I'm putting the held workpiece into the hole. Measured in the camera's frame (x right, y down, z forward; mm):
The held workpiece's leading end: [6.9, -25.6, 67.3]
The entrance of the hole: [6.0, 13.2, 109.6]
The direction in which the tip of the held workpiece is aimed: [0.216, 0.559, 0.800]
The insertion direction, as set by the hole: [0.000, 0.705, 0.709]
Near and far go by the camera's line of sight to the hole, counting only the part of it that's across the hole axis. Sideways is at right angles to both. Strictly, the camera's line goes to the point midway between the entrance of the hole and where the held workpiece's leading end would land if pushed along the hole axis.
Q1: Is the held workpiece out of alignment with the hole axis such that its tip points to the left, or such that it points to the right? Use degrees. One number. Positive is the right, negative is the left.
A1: 11.5
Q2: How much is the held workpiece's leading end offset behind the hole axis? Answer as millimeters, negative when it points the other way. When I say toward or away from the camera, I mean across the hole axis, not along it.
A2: -2.3
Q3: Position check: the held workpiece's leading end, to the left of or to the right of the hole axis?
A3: Right
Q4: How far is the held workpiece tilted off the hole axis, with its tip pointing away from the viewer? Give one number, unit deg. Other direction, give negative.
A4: 11.0
